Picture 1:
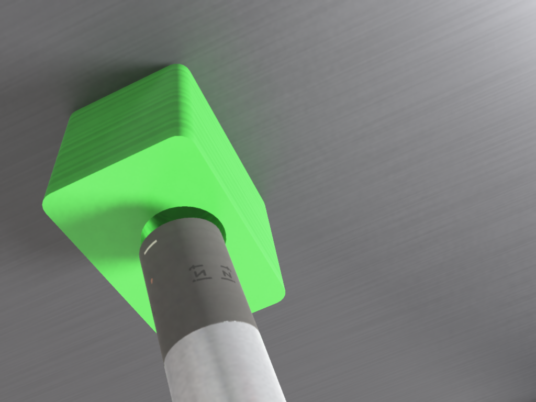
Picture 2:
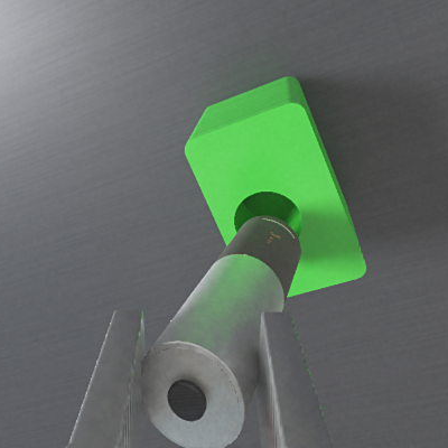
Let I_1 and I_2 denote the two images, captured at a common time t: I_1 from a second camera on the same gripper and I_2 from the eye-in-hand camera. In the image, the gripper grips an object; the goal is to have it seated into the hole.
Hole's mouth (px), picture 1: (183, 240)
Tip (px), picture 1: (181, 247)
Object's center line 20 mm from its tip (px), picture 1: (201, 311)
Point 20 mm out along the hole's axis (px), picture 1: (185, 294)
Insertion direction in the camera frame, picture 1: [-0.14, -0.59, 0.79]
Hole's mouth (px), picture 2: (267, 222)
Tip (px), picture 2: (268, 247)
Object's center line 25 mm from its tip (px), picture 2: (249, 282)
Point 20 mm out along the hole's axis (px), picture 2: (266, 255)
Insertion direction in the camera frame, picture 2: [0.15, -0.26, 0.95]
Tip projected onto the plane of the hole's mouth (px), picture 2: (268, 234)
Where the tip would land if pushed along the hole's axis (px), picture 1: (180, 227)

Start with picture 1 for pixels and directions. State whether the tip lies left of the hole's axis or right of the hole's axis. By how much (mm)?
0.7 mm left

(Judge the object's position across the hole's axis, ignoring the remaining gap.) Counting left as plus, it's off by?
0.7 mm

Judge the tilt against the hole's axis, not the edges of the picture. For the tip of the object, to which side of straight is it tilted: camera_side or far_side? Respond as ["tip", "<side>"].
["tip", "camera_side"]

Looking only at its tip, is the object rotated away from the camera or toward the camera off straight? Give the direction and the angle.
Toward the camera, 7°

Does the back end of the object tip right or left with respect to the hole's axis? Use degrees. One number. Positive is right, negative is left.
12

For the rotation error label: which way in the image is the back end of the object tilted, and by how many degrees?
Right, 12°

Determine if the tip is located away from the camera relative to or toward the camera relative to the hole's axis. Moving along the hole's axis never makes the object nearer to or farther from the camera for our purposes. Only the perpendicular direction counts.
Toward

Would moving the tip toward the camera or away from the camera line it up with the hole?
Away
